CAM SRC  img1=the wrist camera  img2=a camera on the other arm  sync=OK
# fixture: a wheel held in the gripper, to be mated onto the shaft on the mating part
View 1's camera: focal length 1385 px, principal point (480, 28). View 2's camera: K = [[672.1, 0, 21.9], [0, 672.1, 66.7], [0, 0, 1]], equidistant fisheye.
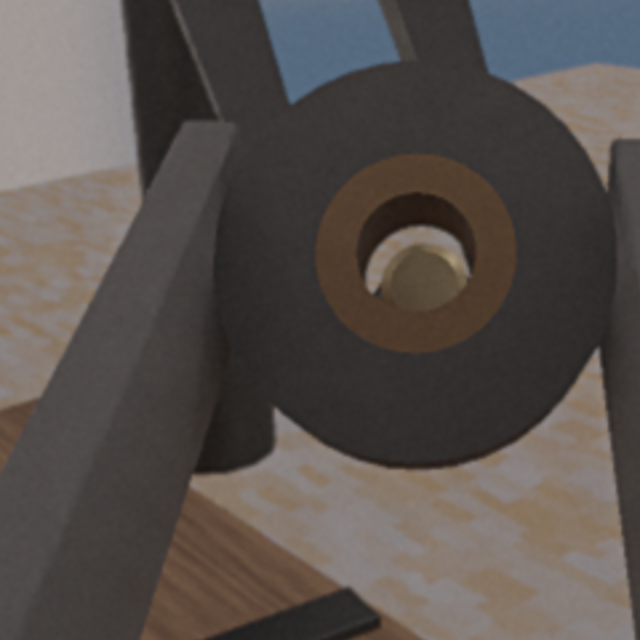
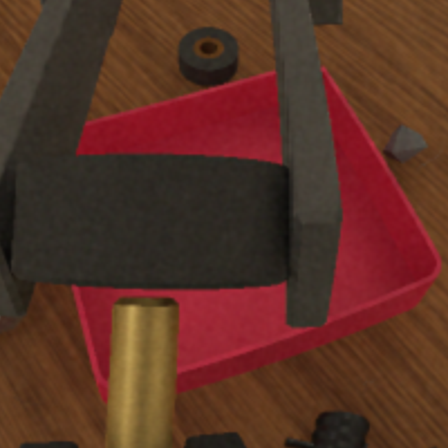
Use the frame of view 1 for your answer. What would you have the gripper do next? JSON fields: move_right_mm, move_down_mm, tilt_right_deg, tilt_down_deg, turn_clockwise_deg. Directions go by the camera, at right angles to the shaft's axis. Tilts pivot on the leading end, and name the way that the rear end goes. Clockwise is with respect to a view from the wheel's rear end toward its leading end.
{"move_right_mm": 0.3, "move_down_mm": 0.2, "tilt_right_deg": 1, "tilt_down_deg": 2, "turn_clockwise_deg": 0}

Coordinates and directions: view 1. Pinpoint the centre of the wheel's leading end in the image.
(420, 280)

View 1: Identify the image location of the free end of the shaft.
(423, 285)

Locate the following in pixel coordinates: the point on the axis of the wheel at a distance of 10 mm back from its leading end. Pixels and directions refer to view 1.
(417, 260)

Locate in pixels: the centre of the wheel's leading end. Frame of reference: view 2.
(149, 281)

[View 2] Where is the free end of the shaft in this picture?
(146, 297)

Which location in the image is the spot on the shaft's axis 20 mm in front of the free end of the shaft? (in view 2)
(150, 149)

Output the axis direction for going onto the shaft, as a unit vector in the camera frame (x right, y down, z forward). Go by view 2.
[-0.05, 0.95, -0.29]

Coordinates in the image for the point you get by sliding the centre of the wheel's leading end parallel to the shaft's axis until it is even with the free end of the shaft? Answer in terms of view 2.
(148, 297)

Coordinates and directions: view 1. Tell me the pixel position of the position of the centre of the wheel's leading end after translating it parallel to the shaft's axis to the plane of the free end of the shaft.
(420, 283)
